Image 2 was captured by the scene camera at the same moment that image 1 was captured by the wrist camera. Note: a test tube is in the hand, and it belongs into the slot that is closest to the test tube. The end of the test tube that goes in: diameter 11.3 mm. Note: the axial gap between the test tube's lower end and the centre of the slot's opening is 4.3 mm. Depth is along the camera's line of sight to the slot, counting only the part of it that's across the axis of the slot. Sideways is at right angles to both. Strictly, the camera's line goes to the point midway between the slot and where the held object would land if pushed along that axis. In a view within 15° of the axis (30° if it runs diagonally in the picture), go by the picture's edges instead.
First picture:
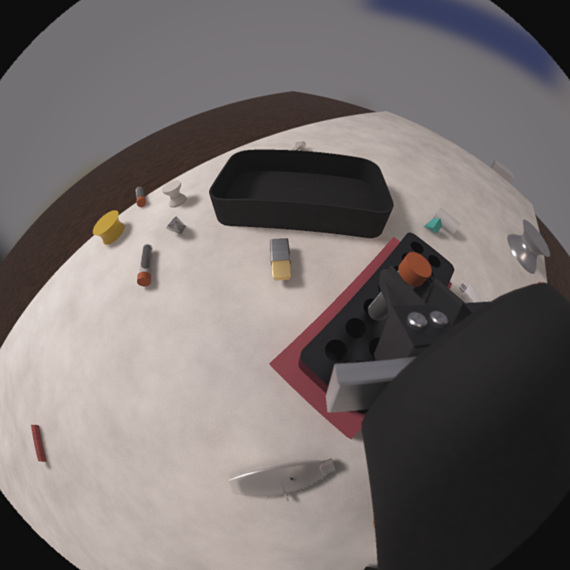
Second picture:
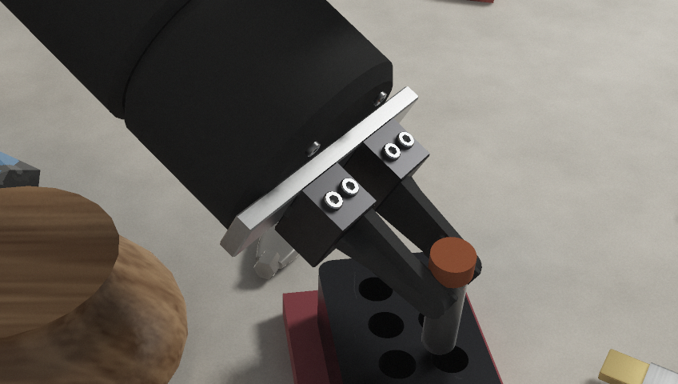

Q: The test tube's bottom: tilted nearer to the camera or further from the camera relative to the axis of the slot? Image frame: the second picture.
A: further
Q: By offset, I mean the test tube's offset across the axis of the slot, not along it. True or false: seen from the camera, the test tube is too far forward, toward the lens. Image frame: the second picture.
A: False
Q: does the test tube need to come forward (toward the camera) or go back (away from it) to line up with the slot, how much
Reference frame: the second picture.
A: forward, 2 mm
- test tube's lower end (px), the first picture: (376, 312)
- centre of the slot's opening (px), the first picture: (372, 307)
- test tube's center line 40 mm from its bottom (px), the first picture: (414, 269)
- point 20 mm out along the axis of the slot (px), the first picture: (385, 291)
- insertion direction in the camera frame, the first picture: [0.01, 0.50, 0.86]
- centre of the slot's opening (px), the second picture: (449, 358)
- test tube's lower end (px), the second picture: (438, 341)
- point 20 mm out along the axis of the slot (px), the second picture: (456, 315)
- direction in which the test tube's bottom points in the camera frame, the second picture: [-0.02, 0.70, 0.72]
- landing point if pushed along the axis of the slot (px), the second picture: (436, 350)
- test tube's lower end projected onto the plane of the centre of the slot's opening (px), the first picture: (373, 315)
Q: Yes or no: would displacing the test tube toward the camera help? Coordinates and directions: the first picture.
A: No
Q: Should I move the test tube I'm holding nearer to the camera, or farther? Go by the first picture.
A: I should move it farther.
